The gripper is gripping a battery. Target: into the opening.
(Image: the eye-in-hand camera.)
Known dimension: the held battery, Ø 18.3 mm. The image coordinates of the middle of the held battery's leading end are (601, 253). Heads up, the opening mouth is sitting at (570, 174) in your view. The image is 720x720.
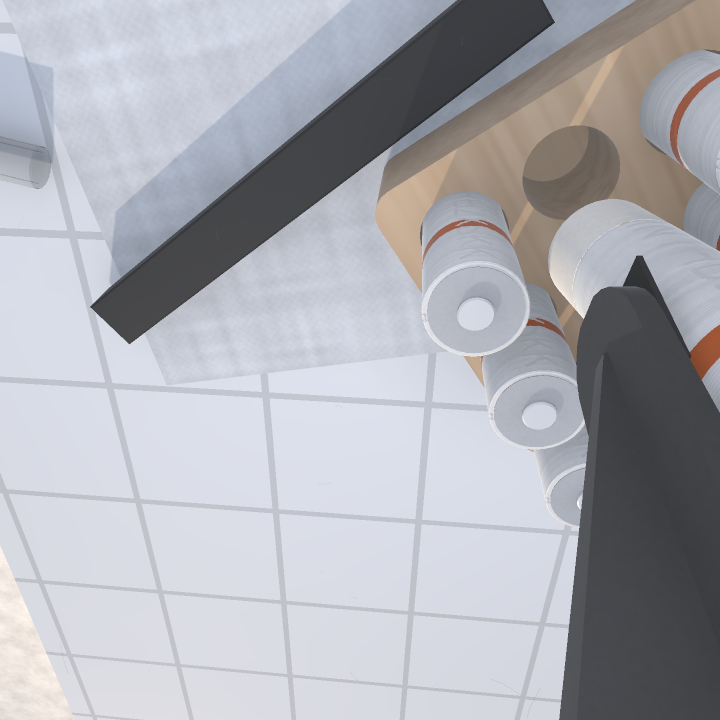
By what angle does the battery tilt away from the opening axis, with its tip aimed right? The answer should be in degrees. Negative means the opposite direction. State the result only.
-7
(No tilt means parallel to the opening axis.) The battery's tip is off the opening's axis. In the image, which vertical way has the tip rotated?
Down
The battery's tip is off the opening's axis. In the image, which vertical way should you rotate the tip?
Up
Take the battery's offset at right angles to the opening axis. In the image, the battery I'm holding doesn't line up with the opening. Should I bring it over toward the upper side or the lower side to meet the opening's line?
upper
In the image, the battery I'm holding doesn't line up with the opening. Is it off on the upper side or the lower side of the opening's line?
lower
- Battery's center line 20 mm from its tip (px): (655, 296)
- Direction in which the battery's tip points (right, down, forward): [-0.02, -0.45, 0.89]
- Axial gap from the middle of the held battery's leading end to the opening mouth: 30.2 mm
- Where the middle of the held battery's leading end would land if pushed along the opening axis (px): (567, 197)
